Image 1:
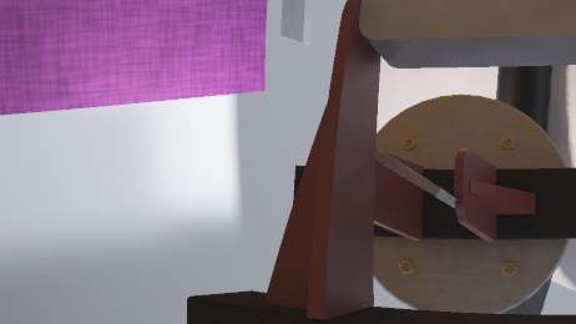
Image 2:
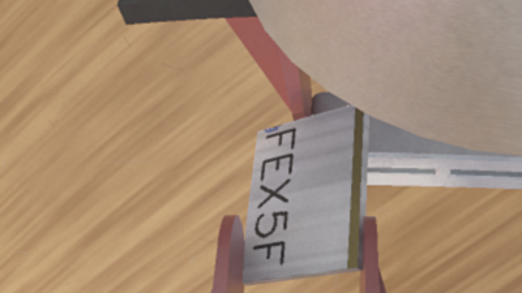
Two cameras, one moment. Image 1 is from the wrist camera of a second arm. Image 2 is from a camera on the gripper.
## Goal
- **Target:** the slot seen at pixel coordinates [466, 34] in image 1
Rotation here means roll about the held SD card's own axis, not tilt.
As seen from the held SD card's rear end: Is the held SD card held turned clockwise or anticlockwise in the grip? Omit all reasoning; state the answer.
anticlockwise
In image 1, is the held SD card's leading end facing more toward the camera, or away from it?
toward
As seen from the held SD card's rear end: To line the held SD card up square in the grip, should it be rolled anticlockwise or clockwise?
clockwise
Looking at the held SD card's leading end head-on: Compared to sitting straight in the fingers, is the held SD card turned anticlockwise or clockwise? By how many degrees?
clockwise, 30°
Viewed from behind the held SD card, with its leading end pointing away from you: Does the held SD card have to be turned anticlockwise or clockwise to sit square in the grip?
clockwise
